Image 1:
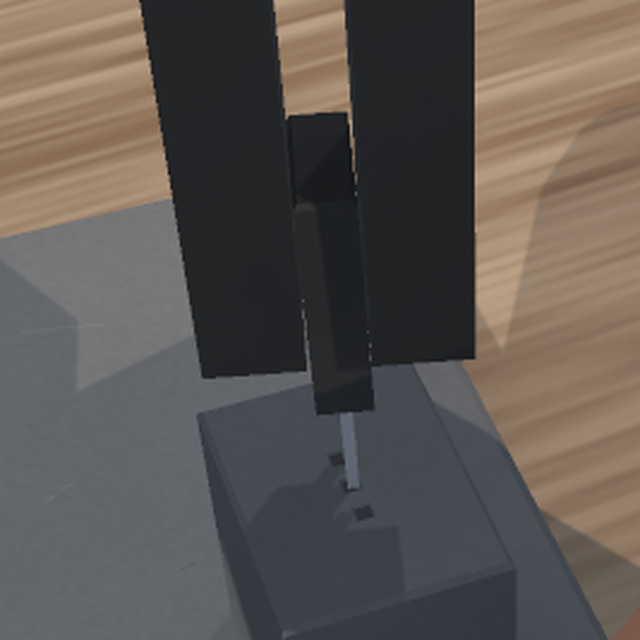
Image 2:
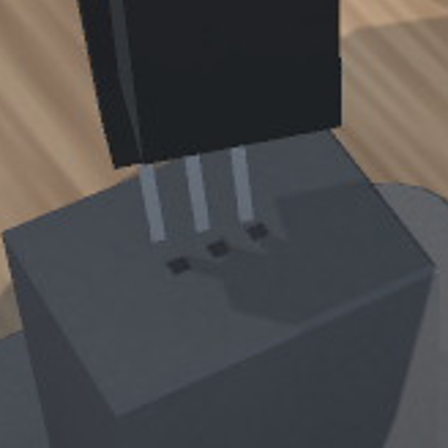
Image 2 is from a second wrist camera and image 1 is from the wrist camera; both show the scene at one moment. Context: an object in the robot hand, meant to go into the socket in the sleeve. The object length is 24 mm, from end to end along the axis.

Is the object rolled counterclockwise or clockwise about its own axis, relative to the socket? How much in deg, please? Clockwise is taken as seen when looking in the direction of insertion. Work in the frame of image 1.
15° clockwise

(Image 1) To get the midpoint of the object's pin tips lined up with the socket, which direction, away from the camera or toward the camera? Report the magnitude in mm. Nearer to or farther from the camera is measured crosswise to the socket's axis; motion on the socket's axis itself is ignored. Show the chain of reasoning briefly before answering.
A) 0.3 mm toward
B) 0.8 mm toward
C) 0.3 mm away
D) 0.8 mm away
Image 1: tip at (350, 455), socket at (350, 484)
Image 2: tip at (201, 225), socket at (218, 246)
Let g be the gap along the axis, d the offset away from image 1's camera, and s the offset to the right in image 1
s ≈ 0.2 mm
In image 1 it looks 1.9 mm out along the axis: 0.67 g + 0.74 d = 1.9
In image 2 it looks -0.8 mm across the axis (right is positive): -0.99 d - 0.14 s = -0.8
Solving: g = 2.0 mm, d = 0.8 mm
Final answer: B

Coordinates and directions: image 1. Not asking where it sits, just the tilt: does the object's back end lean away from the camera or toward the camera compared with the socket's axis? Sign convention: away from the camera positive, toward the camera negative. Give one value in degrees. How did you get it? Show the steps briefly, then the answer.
If it were straight, the object would be seen about 43° from end-on
It's seen about 45° from end-on
Its back end leans 45 - 43 = 2° away from the camera, so its tip points toward the camera
Final answer: 2
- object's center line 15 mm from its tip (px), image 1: (332, 276)
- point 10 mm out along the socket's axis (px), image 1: (341, 375)
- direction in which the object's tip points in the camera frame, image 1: [0.00, 0.64, 0.77]
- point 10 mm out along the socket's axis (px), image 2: (205, 124)
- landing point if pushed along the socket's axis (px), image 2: (204, 247)
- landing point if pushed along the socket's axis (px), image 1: (352, 475)

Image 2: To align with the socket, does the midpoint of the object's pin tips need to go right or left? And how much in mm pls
0.8 mm right

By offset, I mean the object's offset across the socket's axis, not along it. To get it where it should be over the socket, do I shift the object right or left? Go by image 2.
right
